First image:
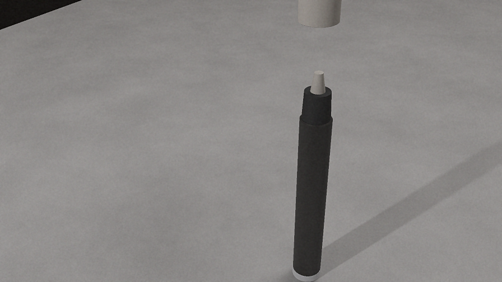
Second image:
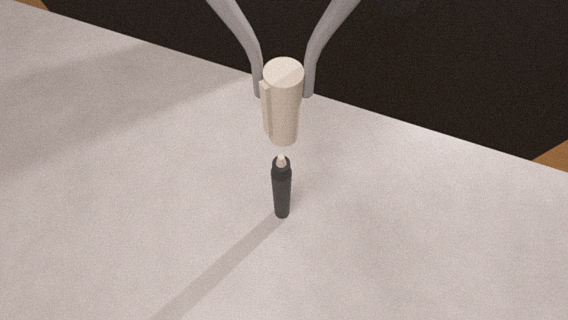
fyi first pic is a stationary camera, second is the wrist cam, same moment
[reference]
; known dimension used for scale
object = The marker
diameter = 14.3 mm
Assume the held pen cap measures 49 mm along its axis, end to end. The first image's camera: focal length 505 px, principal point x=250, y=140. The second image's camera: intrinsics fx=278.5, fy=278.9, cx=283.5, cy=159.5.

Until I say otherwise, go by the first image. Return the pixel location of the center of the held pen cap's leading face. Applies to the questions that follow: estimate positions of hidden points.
x=318, y=21
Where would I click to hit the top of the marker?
x=319, y=72
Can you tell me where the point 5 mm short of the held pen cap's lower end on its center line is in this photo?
x=319, y=9
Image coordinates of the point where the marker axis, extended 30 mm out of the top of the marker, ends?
x=323, y=7
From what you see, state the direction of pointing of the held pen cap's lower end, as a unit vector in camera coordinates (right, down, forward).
[0.01, 0.85, 0.52]
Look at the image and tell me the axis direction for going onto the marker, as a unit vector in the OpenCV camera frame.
[0.01, 0.85, 0.53]
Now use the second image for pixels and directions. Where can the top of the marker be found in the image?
x=281, y=156
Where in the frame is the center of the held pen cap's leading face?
x=283, y=133
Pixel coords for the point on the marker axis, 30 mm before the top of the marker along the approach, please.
x=280, y=132
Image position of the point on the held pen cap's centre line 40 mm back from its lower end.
x=283, y=87
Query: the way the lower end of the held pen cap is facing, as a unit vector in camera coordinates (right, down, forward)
[0.00, 0.46, 0.89]
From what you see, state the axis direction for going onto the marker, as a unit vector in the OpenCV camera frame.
[0.00, 0.46, 0.89]
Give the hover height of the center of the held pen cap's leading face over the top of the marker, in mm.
24.9 mm
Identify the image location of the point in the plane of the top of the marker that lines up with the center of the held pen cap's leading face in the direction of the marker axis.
x=283, y=153
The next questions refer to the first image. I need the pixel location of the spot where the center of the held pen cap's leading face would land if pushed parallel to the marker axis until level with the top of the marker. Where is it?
x=315, y=74
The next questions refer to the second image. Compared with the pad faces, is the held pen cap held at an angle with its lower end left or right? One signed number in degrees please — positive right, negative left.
0
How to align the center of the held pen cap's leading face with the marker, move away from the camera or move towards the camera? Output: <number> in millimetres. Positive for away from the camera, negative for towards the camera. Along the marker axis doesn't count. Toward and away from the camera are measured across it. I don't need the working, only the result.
-2.1
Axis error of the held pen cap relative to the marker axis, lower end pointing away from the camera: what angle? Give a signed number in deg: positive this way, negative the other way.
0
